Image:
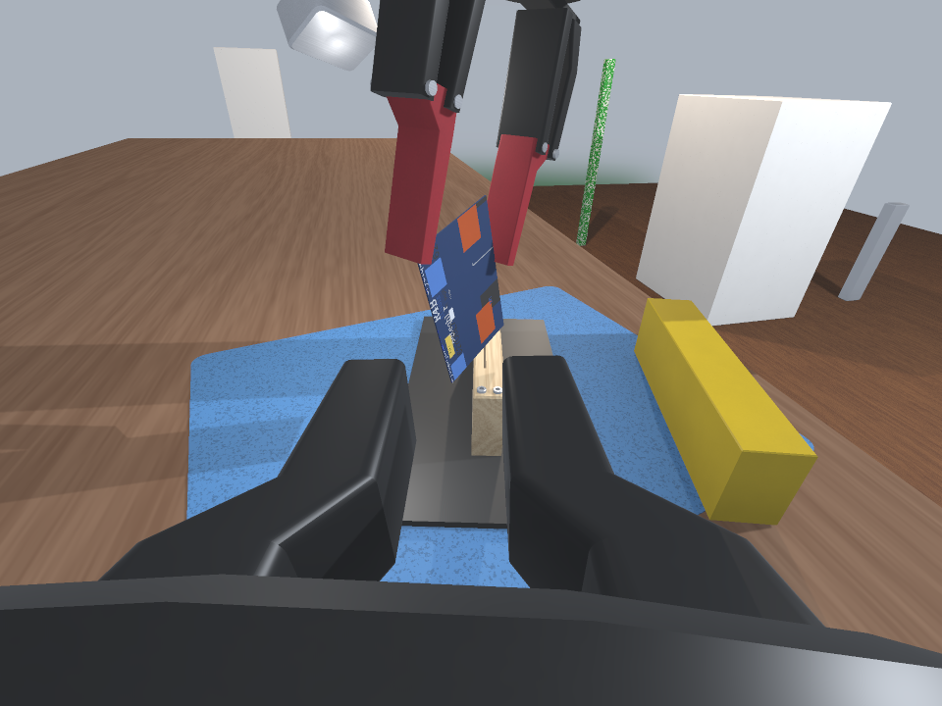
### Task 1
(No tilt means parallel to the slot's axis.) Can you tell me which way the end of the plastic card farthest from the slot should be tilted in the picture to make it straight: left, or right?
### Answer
Right

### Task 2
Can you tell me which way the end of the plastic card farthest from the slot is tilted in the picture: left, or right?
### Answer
Left

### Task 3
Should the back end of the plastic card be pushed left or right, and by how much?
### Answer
Right, 10°

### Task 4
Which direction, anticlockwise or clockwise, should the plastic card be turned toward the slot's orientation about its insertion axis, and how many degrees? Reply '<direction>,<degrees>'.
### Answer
anticlockwise,36

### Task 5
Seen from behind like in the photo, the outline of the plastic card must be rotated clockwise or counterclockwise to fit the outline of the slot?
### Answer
counterclockwise

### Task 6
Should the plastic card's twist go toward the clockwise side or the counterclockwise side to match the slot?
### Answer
counterclockwise

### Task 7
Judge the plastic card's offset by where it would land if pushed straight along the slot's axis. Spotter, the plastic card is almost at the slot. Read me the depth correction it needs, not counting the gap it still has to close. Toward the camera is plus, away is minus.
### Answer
-22.3 mm

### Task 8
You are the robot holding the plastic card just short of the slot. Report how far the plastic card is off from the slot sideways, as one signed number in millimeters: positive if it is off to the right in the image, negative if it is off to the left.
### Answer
-3.3 mm

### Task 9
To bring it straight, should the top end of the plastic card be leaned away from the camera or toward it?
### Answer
Lean it 14 degrees away from the camera.
